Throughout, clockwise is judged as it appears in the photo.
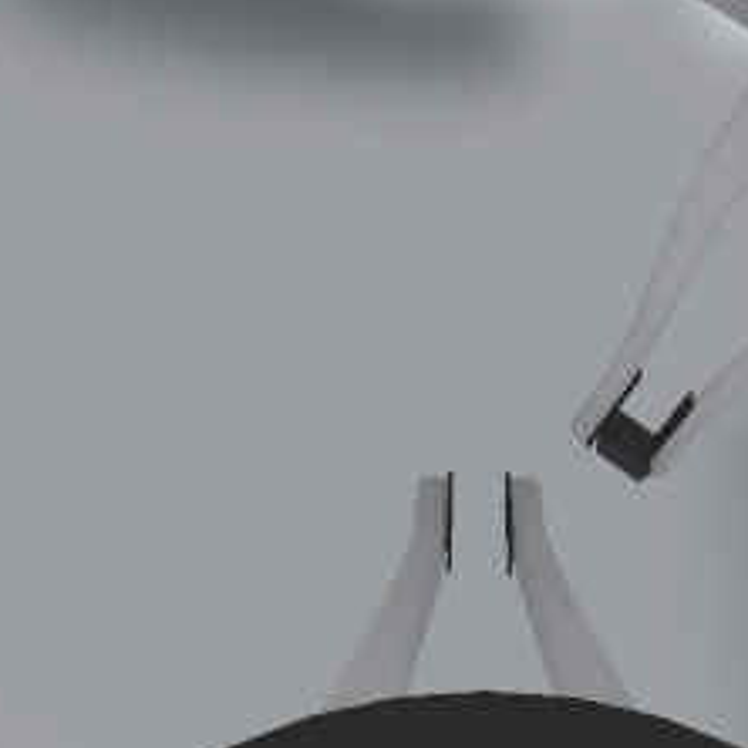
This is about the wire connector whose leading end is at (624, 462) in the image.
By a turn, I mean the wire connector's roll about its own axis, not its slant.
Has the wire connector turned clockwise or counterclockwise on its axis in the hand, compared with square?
Clockwise
